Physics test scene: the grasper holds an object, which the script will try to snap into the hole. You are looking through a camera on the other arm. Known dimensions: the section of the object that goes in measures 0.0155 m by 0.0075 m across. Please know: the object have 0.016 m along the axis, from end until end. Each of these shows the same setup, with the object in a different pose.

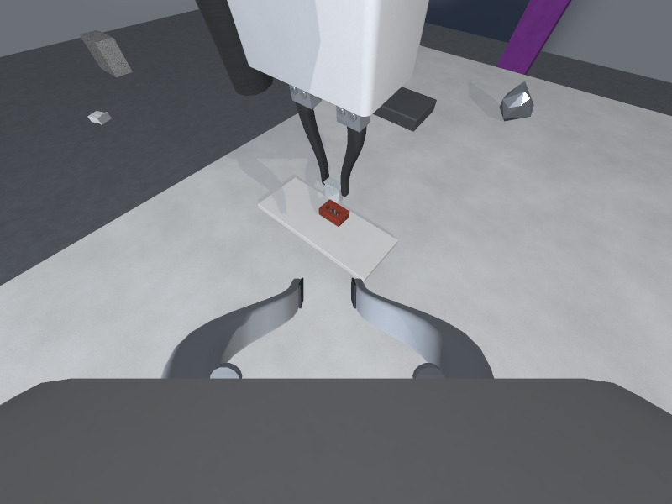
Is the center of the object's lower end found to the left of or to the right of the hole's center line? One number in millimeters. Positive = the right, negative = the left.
-1.3
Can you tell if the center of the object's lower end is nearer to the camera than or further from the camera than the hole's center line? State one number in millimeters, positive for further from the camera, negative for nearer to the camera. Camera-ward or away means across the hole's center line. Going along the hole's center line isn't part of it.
5.7
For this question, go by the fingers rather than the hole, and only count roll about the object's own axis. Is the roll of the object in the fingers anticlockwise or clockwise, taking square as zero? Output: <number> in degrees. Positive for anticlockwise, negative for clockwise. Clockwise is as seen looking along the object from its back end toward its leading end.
1

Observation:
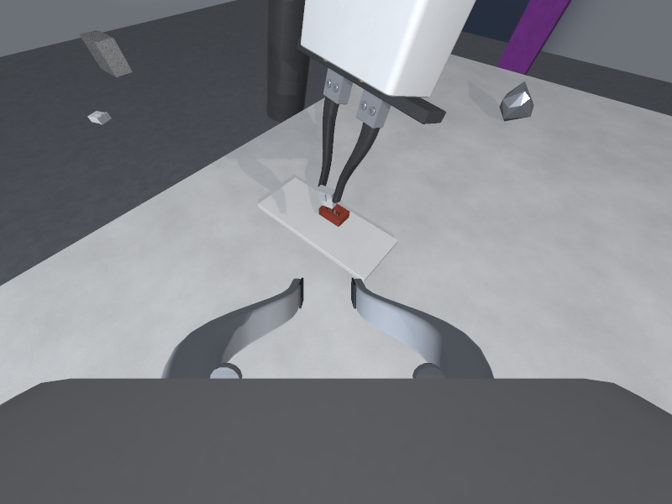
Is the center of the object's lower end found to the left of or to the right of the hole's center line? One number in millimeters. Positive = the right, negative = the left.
-6.4
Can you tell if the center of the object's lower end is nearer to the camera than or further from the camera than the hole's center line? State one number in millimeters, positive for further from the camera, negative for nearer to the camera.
4.6
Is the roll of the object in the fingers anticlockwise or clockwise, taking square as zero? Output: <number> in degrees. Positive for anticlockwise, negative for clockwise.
19

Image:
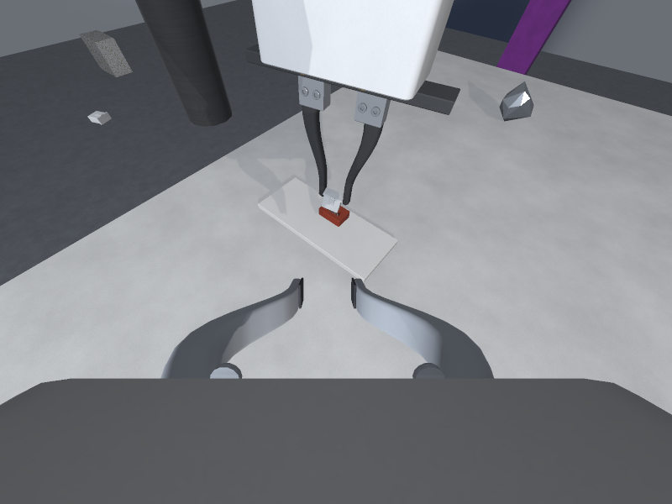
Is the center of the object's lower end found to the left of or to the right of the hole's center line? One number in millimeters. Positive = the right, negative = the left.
-3.5
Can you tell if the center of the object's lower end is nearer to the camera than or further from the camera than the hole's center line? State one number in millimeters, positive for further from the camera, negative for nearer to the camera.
-5.1
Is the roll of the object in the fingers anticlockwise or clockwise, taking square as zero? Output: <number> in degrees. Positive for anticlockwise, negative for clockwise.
6

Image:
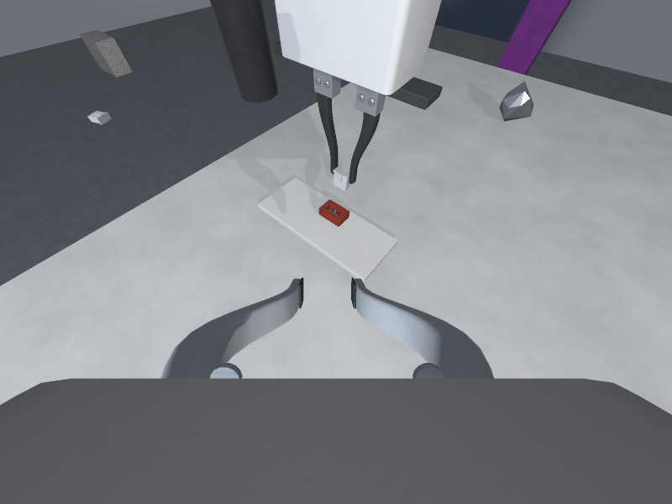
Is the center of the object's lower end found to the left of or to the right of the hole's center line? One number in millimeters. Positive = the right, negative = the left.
4.5
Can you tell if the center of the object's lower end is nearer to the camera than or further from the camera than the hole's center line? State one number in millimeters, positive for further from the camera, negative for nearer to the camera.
32.6
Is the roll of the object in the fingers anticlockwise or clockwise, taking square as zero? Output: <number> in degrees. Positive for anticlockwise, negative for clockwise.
0

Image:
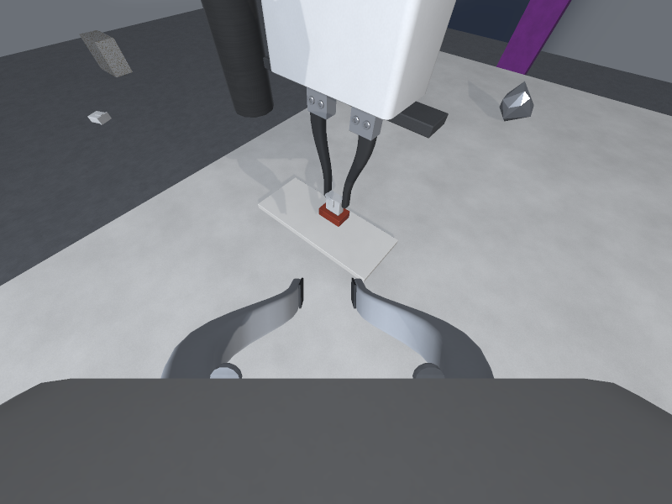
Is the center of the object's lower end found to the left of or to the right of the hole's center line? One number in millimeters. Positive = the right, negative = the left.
0.0
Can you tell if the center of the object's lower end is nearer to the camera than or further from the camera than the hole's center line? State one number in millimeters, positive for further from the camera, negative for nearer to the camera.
0.0
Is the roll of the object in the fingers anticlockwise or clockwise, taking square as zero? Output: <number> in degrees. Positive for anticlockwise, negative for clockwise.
0

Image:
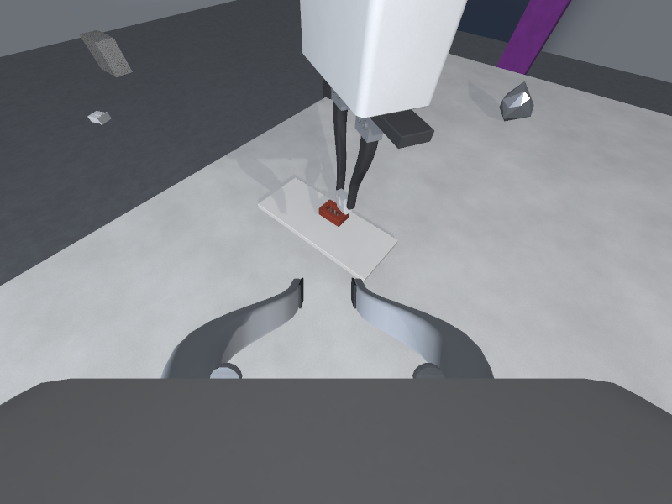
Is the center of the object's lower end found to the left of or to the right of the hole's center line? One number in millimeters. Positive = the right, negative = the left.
9.4
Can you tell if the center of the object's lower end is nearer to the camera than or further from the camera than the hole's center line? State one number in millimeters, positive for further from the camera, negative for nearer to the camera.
-2.1
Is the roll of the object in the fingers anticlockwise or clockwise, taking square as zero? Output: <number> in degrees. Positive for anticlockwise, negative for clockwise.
7

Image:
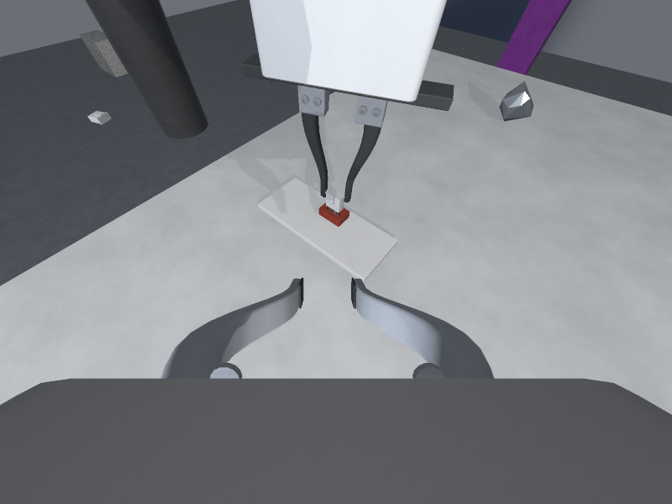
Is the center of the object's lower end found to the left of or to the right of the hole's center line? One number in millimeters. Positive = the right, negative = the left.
-0.1
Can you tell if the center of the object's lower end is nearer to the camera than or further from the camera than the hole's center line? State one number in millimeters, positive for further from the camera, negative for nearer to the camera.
-0.1
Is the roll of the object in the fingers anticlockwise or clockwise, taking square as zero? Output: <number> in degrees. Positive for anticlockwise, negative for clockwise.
-23

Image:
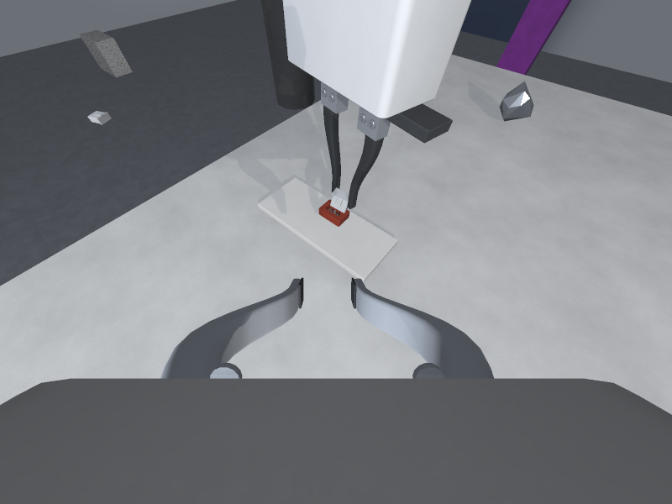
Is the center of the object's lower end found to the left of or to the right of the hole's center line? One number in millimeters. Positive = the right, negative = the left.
4.1
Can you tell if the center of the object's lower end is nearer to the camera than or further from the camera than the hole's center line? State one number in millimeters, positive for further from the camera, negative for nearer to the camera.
0.9
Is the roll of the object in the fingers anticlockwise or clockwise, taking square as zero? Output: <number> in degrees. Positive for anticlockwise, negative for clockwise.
24
